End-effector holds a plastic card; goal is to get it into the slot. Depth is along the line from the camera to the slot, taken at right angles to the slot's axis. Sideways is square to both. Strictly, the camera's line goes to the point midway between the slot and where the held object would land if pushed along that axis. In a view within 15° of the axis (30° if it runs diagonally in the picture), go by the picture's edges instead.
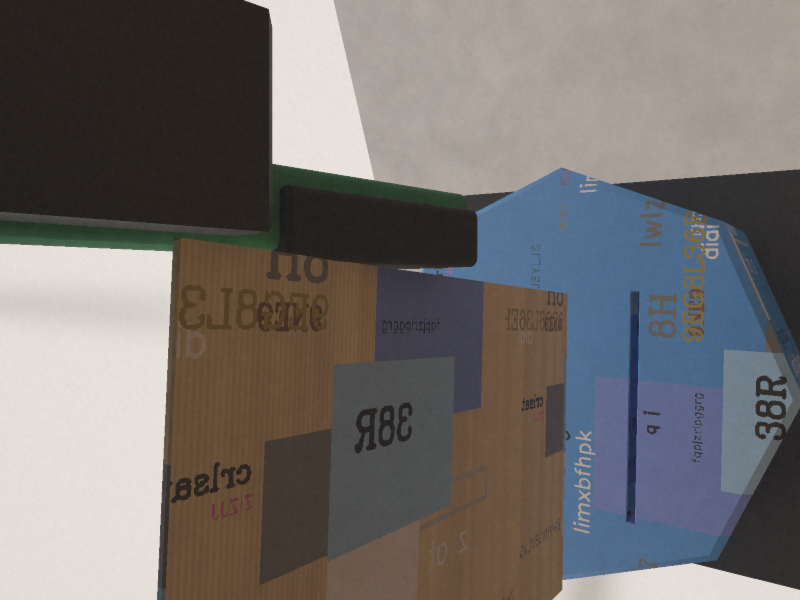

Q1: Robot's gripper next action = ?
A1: Tilt the plastic card's tail end 3° away from the camera, pivoting on its leading end. Shift the plastic card 0.7 mm down in the image and 1.1 mm toward the camera. Then push it straight in.
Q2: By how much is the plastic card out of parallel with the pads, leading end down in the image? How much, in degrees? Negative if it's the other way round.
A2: 3
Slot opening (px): (632, 407)
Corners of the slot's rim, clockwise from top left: (631, 293), (639, 293), (634, 521), (626, 519)
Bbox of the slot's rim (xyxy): [626, 293, 639, 521]
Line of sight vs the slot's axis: 18°
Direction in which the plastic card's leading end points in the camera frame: [0.56, 0.05, 0.82]
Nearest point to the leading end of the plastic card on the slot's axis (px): (570, 441)
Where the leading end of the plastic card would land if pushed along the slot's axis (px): (627, 406)
